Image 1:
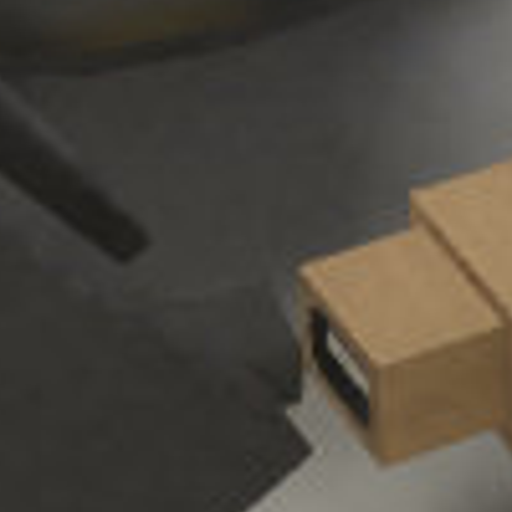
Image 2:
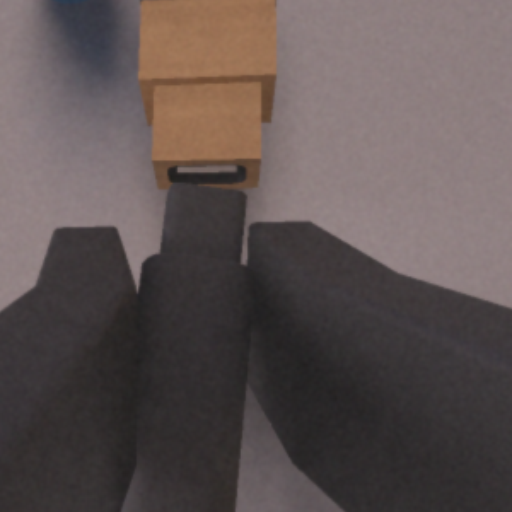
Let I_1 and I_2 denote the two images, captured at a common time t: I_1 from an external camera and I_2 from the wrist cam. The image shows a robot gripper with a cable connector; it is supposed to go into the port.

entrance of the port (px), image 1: (339, 367)
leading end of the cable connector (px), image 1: (283, 339)
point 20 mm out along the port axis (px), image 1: (112, 445)
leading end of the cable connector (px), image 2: (206, 195)
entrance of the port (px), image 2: (206, 174)
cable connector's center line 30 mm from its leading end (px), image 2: (181, 421)
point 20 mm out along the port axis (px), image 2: (205, 315)
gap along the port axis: 5 mm
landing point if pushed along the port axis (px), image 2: (206, 160)
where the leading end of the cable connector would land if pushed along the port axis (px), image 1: (338, 320)
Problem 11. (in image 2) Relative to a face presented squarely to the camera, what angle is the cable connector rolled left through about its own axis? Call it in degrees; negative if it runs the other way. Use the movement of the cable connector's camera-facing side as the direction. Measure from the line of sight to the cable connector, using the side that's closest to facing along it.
-7
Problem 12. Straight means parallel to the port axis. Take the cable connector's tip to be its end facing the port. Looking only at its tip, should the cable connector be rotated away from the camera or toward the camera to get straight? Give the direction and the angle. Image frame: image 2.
Toward the camera, 2°
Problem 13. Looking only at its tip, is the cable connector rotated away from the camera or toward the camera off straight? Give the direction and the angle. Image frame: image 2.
Away from the camera, 2°
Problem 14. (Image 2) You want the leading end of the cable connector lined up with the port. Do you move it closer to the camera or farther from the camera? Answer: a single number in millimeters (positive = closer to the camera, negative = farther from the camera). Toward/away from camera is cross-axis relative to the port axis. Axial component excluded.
-5
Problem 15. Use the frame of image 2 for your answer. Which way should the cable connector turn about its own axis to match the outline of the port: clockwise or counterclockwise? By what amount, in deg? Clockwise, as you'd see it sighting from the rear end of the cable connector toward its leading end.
counterclockwise, 11°
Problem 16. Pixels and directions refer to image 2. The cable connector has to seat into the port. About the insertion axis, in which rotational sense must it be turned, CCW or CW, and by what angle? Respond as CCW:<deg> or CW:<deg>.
CCW:11
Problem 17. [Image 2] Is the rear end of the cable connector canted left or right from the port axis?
left
